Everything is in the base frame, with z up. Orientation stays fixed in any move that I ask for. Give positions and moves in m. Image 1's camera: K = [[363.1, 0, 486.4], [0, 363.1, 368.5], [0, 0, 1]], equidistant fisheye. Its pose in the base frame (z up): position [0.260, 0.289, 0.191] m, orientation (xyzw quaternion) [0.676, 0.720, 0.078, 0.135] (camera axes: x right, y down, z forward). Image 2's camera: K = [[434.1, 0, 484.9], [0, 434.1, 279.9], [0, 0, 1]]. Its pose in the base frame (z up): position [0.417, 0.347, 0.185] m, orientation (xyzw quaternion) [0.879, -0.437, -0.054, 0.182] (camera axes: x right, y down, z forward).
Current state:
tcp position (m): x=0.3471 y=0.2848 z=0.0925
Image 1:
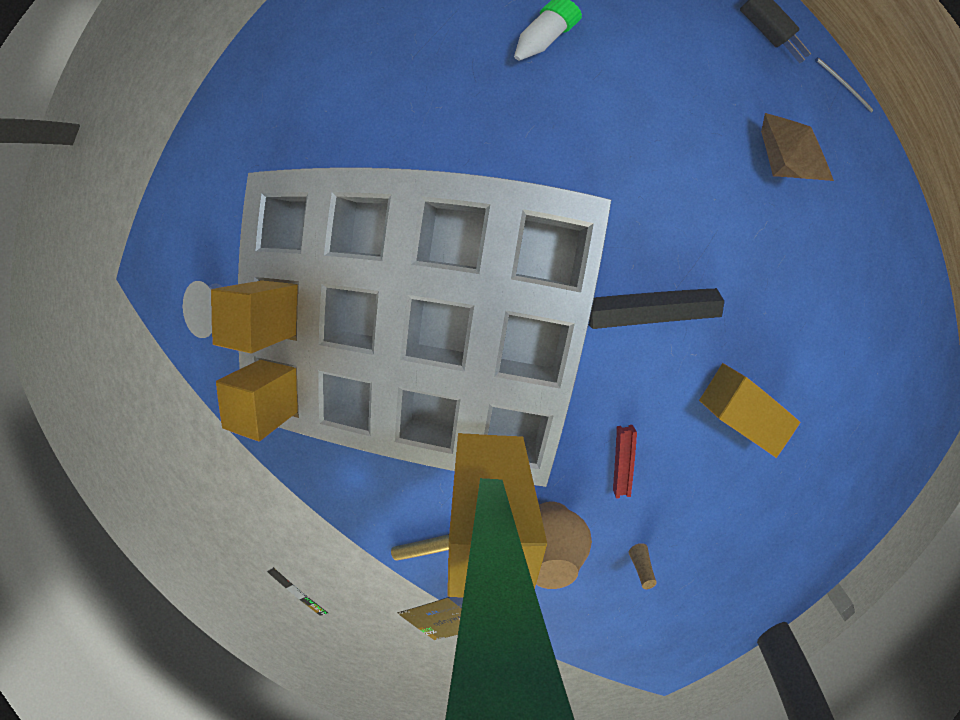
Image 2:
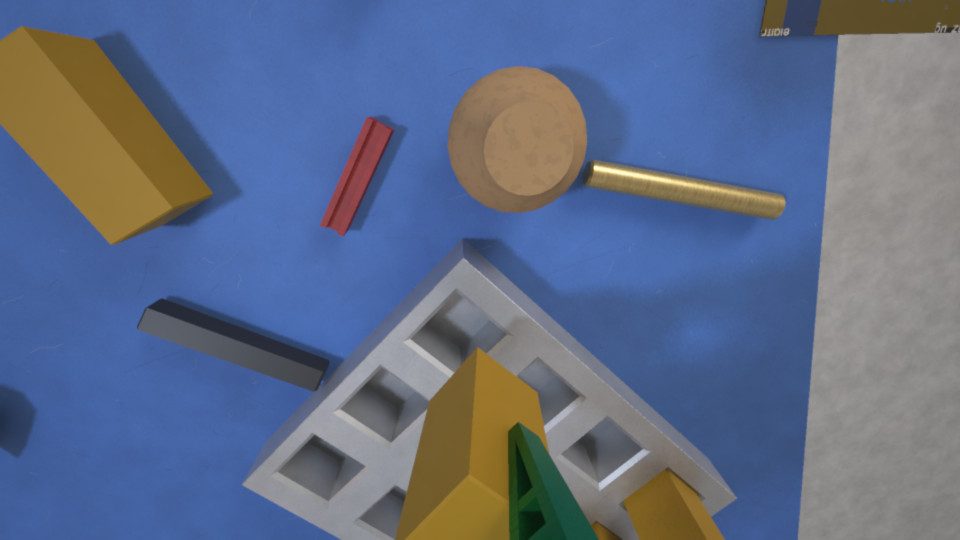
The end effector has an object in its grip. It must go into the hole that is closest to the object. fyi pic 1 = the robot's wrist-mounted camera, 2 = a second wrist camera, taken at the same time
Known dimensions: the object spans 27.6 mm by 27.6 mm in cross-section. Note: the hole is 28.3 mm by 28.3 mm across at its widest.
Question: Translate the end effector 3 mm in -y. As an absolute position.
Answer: x=0.3471 y=0.2818 z=0.0925
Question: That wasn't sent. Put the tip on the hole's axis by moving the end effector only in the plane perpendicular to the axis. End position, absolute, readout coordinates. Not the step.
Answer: x=0.3488 y=0.2966 z=0.0925
